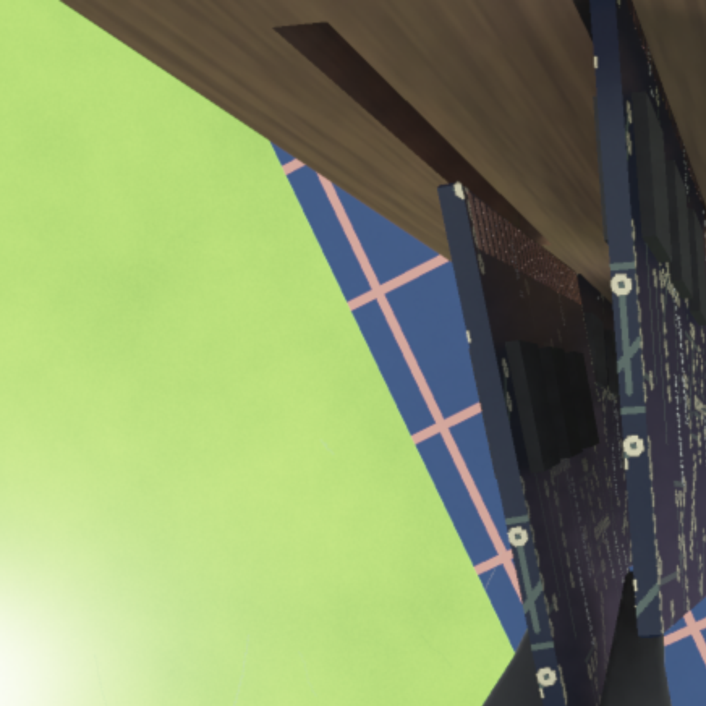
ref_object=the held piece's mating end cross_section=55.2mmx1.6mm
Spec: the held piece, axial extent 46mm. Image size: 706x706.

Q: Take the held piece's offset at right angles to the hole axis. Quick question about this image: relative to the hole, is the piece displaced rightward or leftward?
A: It's displaced rightward.
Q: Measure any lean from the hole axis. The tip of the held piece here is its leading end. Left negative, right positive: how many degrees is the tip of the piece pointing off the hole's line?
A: -6°
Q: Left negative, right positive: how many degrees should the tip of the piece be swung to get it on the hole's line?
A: 6°
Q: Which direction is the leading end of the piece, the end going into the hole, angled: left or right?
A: left
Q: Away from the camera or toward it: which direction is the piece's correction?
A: Away from the camera.
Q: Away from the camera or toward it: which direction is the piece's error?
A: Toward the camera.
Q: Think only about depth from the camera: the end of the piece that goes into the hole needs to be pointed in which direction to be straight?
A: Away from the camera
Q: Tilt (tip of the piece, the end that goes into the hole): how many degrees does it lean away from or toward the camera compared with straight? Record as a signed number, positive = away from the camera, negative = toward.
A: -6°
